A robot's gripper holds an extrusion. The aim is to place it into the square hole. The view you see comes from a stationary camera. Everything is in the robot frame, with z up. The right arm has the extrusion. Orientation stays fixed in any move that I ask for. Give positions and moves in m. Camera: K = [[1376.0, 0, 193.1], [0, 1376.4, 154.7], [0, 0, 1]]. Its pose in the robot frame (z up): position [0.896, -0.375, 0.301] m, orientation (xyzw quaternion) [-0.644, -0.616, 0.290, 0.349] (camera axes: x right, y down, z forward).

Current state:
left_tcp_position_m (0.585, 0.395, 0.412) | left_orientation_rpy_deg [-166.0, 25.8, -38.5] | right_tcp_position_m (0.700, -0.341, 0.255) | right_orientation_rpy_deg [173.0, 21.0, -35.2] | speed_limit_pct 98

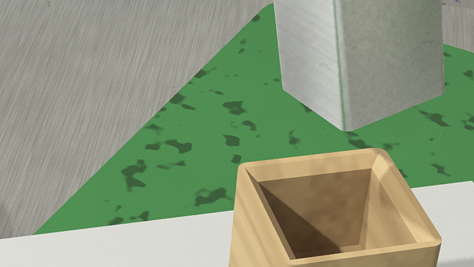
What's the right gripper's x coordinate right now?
0.700
